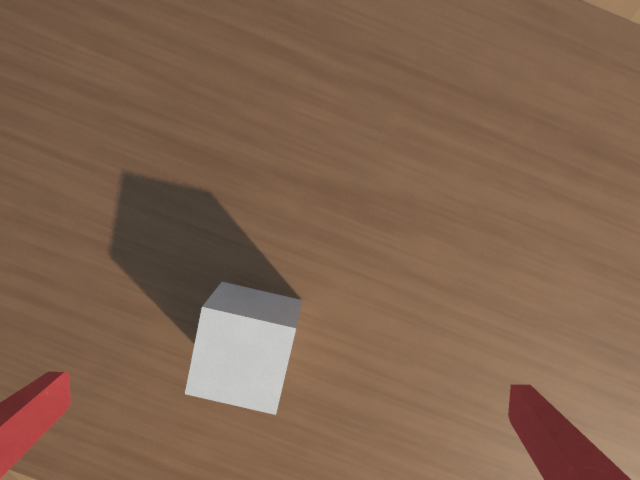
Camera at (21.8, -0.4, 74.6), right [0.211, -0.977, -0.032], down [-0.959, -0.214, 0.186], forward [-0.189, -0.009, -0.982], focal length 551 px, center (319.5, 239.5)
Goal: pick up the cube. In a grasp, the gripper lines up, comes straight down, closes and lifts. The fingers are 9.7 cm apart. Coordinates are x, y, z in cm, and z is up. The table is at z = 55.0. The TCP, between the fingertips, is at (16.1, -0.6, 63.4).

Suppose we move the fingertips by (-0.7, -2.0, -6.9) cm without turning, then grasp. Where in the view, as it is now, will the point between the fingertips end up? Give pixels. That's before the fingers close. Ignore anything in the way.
(355, 332)

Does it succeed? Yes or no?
No

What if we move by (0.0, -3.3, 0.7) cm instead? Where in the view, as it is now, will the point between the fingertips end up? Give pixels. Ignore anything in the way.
(440, 442)

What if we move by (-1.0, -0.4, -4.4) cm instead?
(307, 359)

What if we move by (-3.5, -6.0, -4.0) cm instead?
(469, 478)

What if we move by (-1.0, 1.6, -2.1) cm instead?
(226, 378)

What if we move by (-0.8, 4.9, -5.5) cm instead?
(147, 303)

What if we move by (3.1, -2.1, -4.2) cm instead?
(395, 241)

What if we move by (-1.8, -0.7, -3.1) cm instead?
(309, 404)

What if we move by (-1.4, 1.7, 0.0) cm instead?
(200, 435)
